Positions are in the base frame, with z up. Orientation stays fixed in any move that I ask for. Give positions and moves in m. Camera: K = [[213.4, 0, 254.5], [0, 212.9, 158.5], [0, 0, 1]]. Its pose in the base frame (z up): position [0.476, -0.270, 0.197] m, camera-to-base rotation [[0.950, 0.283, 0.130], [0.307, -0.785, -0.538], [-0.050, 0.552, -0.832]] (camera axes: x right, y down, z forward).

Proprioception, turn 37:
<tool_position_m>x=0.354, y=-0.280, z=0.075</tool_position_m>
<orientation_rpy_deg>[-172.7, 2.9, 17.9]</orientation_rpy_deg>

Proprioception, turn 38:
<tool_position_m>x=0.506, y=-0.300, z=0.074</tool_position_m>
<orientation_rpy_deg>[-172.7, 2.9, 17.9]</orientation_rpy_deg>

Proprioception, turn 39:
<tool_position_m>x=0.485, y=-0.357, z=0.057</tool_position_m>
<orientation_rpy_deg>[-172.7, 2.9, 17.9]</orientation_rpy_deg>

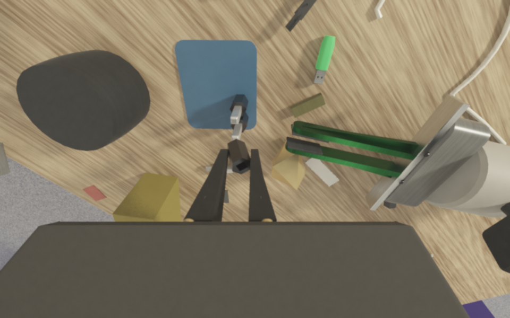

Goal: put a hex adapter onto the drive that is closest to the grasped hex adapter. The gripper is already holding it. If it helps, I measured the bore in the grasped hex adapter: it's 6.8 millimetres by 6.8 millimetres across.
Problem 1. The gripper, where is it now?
x=0.485, y=-0.357, z=0.057

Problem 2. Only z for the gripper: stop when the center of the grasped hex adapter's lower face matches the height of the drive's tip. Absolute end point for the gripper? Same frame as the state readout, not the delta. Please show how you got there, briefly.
Now at x=0.485, y=-0.357, z=0.057
Move by x=0.000, y=0.000, z=-0.015
x: 0.485 + 0.000 = 0.485
y: -0.357 + 0.000 = -0.357
z: 0.057 - 0.015 = 0.042
=> x=0.485, y=-0.357, z=0.042

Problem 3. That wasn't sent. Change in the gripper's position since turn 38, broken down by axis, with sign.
x=-0.021, y=-0.057, z=-0.017
